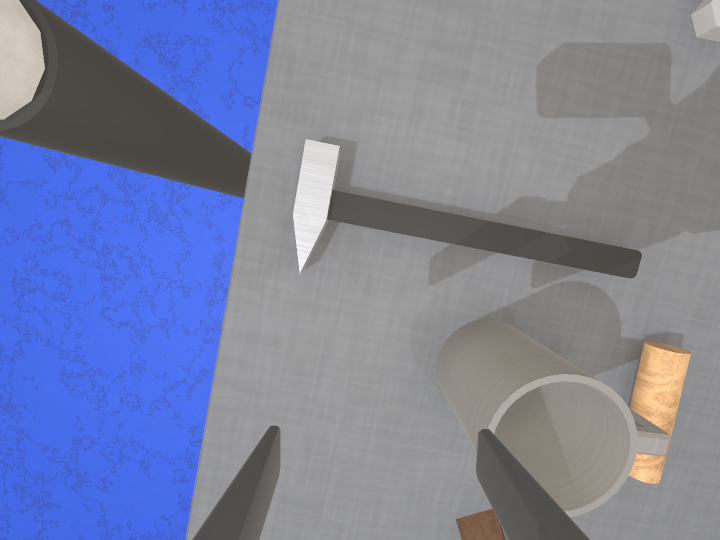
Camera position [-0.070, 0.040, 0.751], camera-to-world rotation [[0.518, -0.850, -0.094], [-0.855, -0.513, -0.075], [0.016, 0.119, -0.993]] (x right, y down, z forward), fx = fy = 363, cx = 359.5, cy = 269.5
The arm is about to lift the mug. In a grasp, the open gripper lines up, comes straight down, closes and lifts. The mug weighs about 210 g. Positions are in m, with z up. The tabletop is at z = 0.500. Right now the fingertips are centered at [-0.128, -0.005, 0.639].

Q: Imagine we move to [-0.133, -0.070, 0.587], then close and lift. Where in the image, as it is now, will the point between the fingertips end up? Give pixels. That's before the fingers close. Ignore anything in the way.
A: [479, 454]

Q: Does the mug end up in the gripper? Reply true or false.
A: true

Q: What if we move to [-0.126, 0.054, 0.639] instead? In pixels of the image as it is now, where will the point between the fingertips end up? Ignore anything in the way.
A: [224, 355]

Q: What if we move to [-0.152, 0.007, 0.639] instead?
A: [310, 488]

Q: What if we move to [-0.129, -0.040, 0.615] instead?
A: [447, 455]

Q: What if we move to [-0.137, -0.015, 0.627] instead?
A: [386, 460]

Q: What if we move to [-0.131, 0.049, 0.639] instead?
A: [228, 377]

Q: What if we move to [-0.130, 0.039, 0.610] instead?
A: [276, 357]
